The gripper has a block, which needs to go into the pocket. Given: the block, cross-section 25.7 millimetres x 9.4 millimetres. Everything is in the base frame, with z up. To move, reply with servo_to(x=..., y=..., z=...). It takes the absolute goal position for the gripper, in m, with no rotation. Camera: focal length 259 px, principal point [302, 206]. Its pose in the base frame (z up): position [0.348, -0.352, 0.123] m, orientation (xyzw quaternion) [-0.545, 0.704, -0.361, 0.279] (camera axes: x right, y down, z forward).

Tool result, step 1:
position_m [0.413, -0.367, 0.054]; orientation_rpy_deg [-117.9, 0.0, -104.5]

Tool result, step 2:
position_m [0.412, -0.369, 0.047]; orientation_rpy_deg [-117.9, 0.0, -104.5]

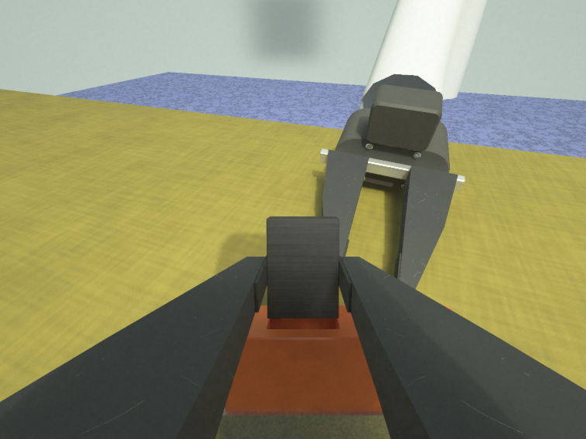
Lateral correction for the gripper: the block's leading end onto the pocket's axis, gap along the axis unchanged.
servo_to(x=0.412, y=-0.369, z=0.047)
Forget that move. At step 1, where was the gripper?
[0.413, -0.367, 0.054]
